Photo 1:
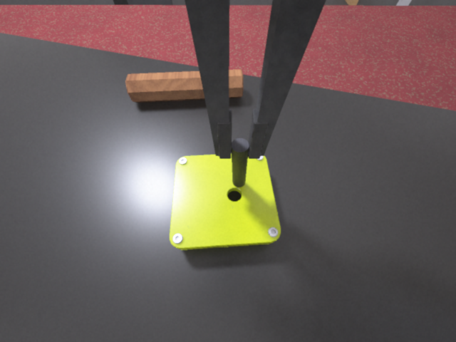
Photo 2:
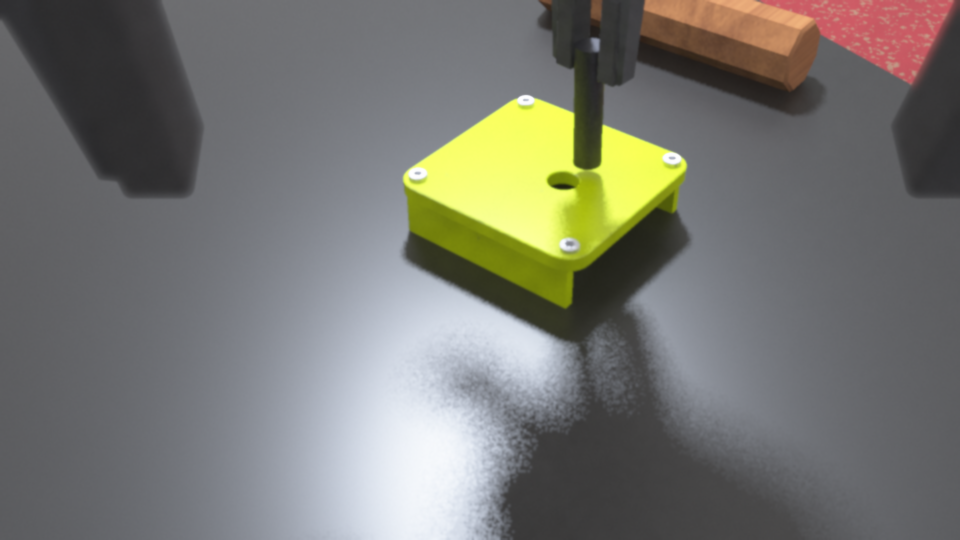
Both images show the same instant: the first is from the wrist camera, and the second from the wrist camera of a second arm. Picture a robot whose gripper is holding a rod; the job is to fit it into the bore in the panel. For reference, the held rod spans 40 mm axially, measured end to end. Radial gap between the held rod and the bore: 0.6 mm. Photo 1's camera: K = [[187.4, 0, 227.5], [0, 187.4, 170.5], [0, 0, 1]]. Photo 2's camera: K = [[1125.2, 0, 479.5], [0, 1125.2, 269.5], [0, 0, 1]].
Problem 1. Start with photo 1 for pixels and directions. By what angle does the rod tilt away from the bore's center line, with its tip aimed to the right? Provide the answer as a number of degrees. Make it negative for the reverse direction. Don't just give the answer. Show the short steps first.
Tip at (238, 181)
30 mm back along its center line: (239, 156)
If it were straight, that would be at (241, 156)
The difference has a component of 2.0 px to the left
At about 1.84 px/mm, that's 2.0 / 1.84 = 1.1 mm
Its rear end leans asin(1.1 / 30) = 2° that way, so its tip points to the right
Final answer: +2
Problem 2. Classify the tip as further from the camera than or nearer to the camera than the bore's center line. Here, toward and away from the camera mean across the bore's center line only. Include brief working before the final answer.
Photo 1: tip at (238, 181), bore at (234, 194)
Photo 2: tip at (587, 162), bore at (563, 180)
Let g be the gap along the axis, d the offset away from photo 1's camera, and s the offset to the right in photo 1
s ≈ 2.1 mm
In photo 1 it looks 8.9 mm out along the axis: 0.4 g + 0.92 d - 0.02 s = 8.9
In photo 2 it looks 5.8 mm out along the axis: 0.82 g + 0.41 d - 0.4 s = 5.8
Solving: g = 4.1 mm, d = 7.9 mm
Final answer: further
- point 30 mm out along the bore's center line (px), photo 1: (236, 172)
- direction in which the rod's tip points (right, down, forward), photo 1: [0.04, 0.51, 0.86]
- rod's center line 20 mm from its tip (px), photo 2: (588, 105)
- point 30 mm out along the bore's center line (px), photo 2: (567, 95)
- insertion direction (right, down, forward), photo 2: [0.01, 0.77, 0.63]
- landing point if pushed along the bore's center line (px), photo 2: (586, 173)
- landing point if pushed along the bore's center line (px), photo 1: (238, 184)
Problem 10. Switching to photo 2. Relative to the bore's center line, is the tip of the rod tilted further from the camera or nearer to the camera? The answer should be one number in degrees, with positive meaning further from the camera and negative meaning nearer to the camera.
-1
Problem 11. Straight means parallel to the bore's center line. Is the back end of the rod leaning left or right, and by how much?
Left, 2°
